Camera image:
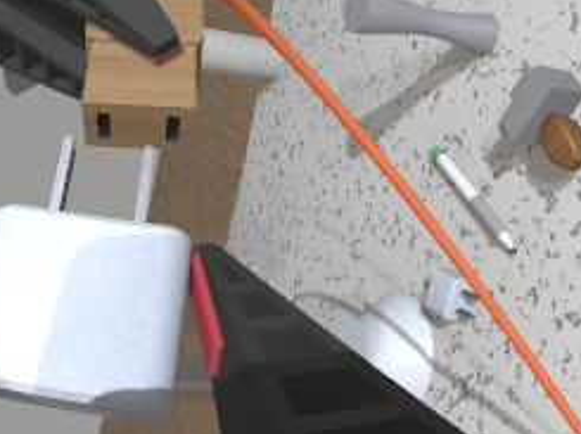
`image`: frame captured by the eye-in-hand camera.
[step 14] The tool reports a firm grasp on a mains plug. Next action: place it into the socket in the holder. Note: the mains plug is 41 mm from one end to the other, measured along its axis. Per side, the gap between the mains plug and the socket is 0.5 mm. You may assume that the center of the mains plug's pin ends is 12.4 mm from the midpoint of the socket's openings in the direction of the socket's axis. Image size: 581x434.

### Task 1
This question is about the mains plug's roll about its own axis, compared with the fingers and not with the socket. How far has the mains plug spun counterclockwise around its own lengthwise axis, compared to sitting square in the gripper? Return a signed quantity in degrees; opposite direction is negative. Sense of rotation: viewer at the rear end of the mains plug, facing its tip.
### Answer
+2

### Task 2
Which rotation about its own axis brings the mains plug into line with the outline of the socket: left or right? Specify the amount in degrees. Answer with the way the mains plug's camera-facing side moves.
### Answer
Left, 3 degrees

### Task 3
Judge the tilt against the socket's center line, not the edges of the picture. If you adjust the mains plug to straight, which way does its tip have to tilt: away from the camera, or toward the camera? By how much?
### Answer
Away from the camera, 9 degrees

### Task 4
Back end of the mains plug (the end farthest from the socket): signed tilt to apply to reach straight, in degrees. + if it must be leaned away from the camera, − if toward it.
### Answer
-9°

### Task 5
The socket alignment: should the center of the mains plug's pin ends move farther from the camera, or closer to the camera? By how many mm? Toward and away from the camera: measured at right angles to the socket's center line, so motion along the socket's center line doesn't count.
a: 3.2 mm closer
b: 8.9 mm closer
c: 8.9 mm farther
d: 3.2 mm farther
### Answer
c

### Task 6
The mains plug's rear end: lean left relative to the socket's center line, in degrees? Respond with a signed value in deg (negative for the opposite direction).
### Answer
+3
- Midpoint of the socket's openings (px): [138, 127]
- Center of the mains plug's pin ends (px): [109, 148]
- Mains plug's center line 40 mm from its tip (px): [64, 397]
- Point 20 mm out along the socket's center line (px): [130, 220]
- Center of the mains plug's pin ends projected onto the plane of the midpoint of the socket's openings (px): [116, 93]
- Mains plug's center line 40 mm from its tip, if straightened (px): [77, 391]
